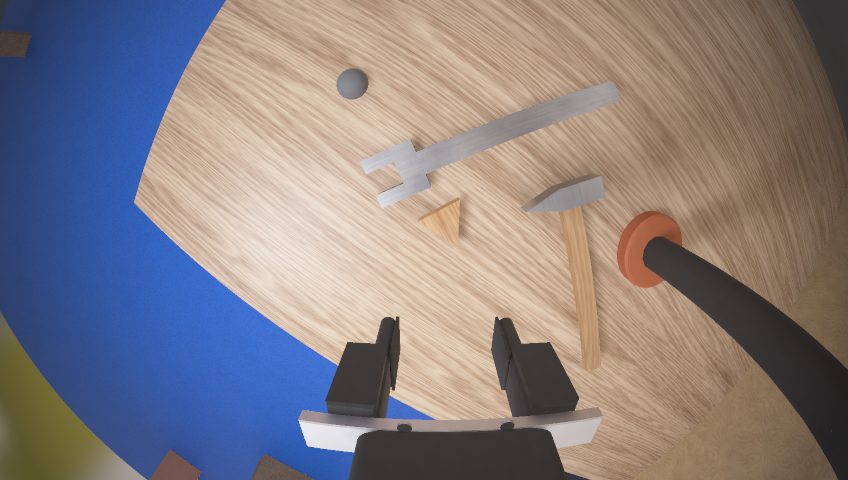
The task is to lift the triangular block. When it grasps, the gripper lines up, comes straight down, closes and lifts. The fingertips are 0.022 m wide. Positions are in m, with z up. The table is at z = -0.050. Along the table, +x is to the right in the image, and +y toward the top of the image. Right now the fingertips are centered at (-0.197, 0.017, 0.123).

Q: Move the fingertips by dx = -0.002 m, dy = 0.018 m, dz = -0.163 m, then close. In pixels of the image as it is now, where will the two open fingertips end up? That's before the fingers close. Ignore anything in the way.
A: (412, 223) and (463, 224)

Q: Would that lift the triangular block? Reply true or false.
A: true
